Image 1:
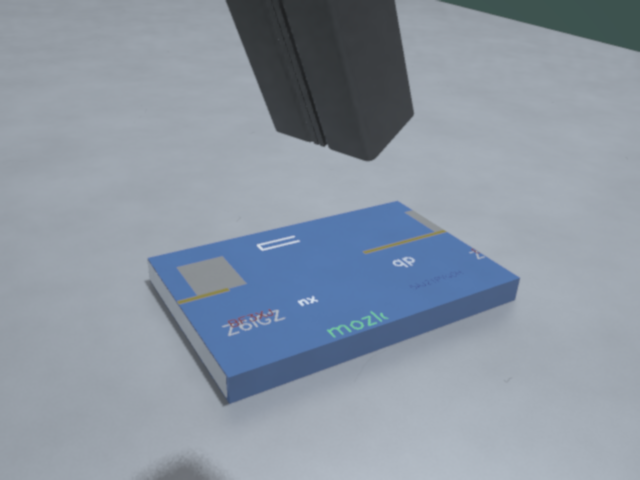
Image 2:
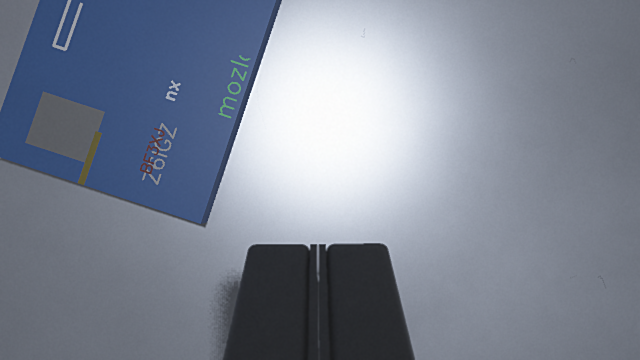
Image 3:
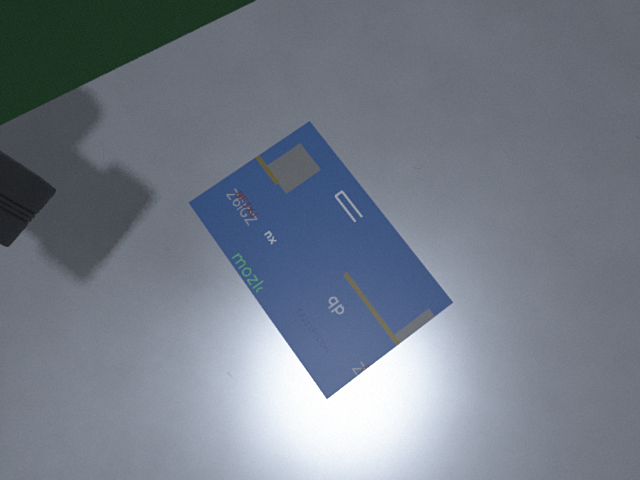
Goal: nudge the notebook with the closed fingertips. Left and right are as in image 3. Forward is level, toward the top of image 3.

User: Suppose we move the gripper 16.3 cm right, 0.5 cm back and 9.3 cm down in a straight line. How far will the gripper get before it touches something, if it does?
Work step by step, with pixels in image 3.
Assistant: Path of the gripper's tip: (24, 210) to (408, 265)
Height above the table: 11.5 cm to 2.2 cm
Nothing is in the way.
Answer: All the way
